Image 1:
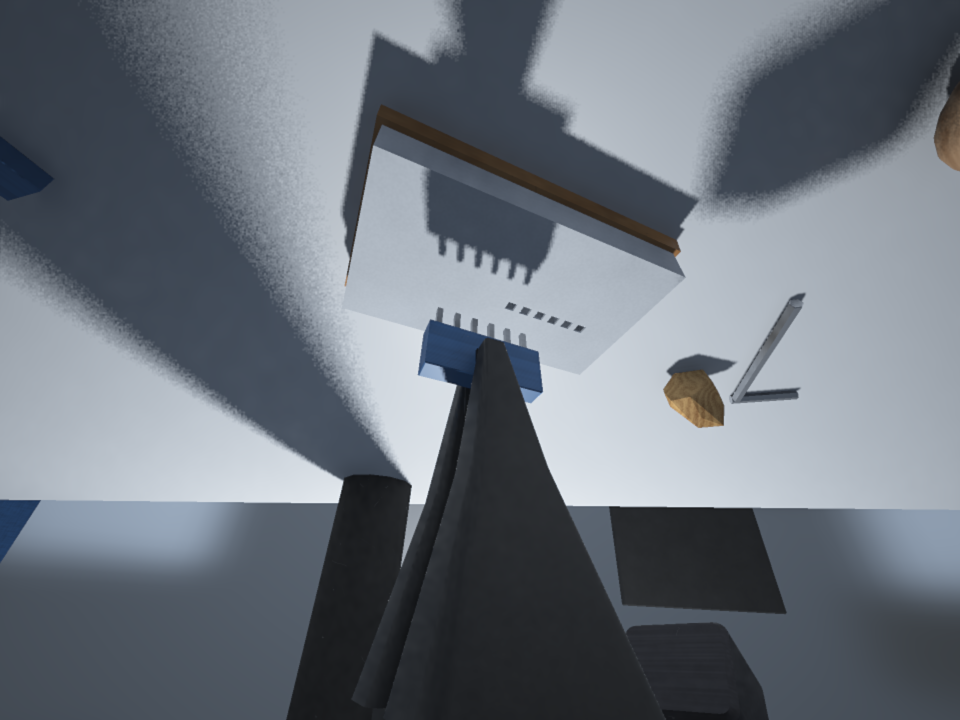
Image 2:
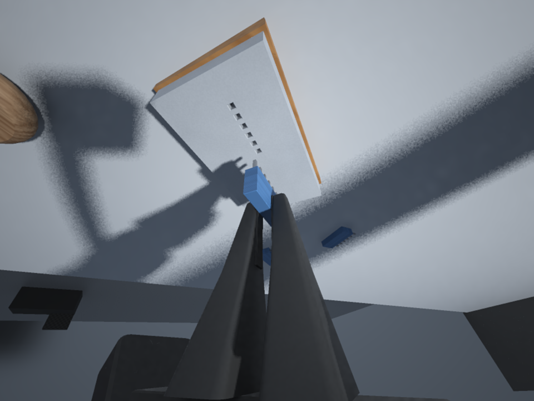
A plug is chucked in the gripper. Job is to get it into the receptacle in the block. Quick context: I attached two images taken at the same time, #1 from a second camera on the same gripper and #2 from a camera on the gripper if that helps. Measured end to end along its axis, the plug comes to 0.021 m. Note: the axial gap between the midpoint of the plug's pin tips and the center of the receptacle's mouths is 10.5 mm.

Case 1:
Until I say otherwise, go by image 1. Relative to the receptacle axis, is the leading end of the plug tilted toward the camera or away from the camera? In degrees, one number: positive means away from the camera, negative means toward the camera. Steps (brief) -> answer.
If it were straight, the plug would be seen about 46° from end-on
It's seen about 46° from end-on
Its tail end leans 46 - 46 = 0°
Final answer: 0

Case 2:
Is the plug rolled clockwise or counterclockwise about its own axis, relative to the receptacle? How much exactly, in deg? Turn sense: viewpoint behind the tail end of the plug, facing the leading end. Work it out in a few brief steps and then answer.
Across its leading end, its midline runs from (437, 308) to (524, 335)
Matched to the receptacle, that would run from (437, 308) to (524, 335)
So it's rolled about 0°
Final answer: 0 deg

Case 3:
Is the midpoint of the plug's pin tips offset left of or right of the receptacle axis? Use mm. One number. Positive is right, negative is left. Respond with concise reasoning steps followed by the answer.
Leading end at (482, 322), receptacle at (546, 318)
Gap along the axis ≈ 10.5 mm
Pushed straight in, it lands at (482, 297)
Its miss has a component of 61.9 px left
Scale that way ≈ 3.24 px/mm
Offset = 61.9 / 3.24 = 19.1 mm
Final answer: -19.1

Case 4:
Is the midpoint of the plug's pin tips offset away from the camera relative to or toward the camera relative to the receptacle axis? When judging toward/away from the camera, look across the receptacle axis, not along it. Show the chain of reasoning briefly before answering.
Image 1: leading end at (482, 322), receptacle at (546, 318)
Image 2: leading end at (266, 178), receptacle at (246, 131)
Let g be the gap along the axis, d the offset away from image 1's camera, and s the offset to the right in image 1
s ≈ -19.1 mm
In image 1 it looks -1.7 mm out along the axis: 0.72 g + 0.69 d + 0.08 s = -1.7
In image 2 it looks 21.2 mm out along the axis: 0.56 g - 0.75 d - 0.36 s = 21.2
Solving: g = 10.5 mm, d = -11.2 mm
Final answer: Toward

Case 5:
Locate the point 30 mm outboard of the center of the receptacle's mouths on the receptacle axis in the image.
(558, 397)

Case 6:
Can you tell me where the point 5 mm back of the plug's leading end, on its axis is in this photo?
(482, 335)

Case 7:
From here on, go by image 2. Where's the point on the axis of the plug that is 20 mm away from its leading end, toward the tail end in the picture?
(266, 210)

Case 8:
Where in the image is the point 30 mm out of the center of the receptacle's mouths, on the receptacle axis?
(241, 177)

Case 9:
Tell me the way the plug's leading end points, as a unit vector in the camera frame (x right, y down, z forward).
[-0.01, -0.79, 0.61]

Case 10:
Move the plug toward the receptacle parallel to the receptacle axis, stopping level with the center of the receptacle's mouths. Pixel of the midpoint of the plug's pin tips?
(266, 164)

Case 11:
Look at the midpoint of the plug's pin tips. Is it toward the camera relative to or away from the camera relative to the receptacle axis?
Away

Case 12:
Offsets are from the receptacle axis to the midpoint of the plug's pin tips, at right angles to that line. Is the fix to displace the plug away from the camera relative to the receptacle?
No
